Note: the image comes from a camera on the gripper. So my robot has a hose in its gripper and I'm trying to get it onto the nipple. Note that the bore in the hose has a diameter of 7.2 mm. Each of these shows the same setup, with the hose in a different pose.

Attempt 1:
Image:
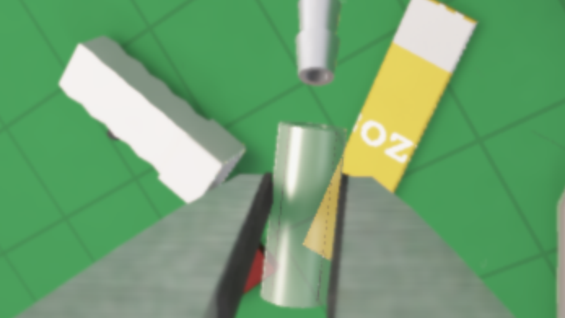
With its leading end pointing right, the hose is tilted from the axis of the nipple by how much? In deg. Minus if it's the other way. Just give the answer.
3
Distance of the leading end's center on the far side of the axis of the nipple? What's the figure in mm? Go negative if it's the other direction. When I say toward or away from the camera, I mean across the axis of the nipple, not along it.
4
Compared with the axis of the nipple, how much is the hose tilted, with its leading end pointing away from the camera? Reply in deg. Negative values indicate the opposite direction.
-32

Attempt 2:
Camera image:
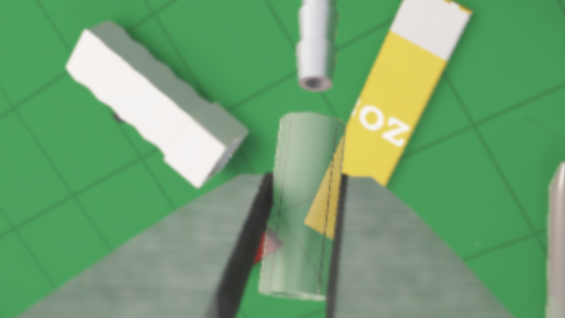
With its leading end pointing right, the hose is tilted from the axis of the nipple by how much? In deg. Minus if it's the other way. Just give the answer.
4
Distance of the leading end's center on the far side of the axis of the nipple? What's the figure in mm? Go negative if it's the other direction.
0
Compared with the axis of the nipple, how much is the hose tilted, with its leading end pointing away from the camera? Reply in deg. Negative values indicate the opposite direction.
-8
